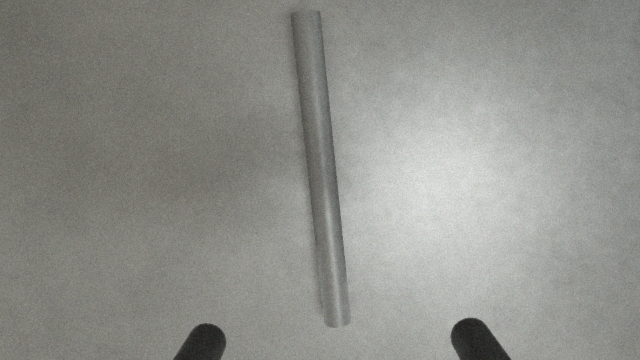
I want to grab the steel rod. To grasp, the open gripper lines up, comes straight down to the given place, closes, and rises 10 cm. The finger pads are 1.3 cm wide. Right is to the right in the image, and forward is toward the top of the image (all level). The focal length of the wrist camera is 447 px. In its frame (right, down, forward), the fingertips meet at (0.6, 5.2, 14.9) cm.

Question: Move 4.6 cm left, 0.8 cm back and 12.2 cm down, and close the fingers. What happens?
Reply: A finger hits the steel rod on the way in.

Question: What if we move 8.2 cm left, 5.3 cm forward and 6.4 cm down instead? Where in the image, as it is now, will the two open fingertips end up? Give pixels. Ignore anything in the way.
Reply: (80, 161) and (238, 156)

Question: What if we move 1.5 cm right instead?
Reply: (272, 339) and (494, 334)

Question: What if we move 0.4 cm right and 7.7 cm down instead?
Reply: (269, 262) and (416, 259)
